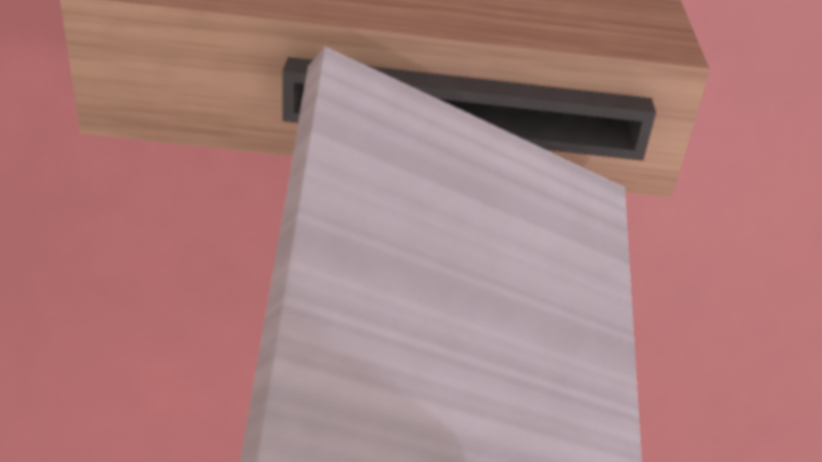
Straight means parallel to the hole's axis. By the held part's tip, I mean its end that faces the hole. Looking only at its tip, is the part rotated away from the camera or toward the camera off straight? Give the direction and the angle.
Toward the camera, 22°
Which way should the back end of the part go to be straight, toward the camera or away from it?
Toward the camera, by 22°.
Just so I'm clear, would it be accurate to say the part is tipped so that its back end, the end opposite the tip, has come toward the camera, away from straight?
No
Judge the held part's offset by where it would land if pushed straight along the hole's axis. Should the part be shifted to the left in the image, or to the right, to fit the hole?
It should be shifted to the left.
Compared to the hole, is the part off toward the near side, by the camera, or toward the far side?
Toward the near side, 2.0 mm.
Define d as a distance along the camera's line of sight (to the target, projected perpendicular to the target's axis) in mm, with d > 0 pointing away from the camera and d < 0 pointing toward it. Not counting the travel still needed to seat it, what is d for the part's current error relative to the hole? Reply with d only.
-2.0
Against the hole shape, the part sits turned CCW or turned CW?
CW
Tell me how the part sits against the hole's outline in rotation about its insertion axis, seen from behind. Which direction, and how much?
Clockwise, 29 degrees
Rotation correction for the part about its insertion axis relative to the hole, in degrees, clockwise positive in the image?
-29
